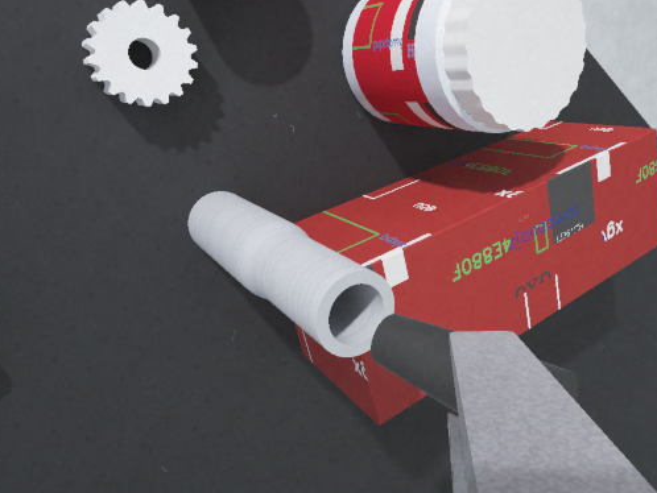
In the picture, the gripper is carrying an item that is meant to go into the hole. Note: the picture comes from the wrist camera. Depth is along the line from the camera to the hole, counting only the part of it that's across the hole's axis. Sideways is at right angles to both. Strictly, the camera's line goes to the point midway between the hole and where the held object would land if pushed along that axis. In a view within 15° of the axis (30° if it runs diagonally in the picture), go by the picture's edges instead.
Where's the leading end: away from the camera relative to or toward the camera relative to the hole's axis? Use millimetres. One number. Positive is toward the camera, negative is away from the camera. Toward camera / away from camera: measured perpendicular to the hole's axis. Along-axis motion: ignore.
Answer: 0
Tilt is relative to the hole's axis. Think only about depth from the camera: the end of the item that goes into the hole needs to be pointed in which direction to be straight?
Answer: Away from the camera
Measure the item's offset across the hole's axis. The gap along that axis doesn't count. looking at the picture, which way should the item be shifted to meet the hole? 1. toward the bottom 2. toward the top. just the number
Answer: 2
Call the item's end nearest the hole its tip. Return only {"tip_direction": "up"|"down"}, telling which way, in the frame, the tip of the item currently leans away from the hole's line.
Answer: {"tip_direction": "down"}
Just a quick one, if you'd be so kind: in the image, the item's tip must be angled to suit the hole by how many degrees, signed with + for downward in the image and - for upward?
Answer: -8°
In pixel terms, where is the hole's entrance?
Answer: [356, 314]
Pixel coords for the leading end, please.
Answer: [388, 339]
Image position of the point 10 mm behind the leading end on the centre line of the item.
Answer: [423, 354]
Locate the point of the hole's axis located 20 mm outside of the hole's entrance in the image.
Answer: [402, 345]
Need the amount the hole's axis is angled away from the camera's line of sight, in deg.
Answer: 37 degrees
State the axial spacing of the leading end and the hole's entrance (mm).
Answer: 15 mm
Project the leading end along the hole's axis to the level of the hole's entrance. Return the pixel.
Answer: [356, 317]
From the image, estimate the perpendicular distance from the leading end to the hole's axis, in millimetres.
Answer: 1 mm
